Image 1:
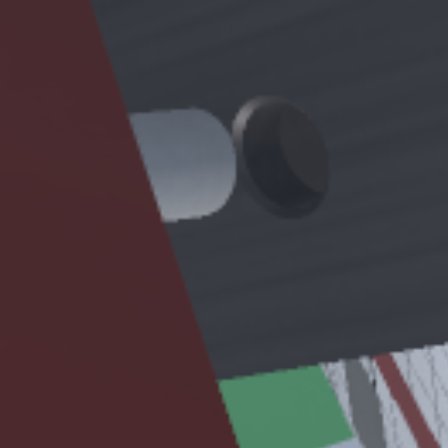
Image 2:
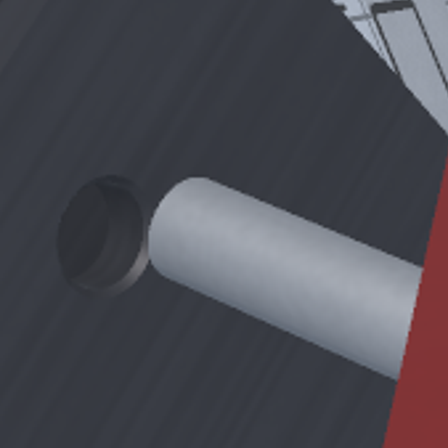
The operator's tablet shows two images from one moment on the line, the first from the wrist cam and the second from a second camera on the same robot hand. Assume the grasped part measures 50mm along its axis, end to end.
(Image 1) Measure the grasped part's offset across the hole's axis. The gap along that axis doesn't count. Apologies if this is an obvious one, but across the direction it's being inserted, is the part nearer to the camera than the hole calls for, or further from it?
further
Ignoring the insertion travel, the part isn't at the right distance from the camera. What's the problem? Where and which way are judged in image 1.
It's too far from the camera.
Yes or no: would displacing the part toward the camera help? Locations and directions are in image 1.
Yes
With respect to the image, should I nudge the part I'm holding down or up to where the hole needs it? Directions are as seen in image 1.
down
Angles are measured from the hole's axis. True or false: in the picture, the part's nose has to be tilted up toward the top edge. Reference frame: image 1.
True
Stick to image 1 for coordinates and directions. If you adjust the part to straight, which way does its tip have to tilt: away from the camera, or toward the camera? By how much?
Toward the camera, 5 degrees
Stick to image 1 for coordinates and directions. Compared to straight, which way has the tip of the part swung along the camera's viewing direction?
Away from the camera
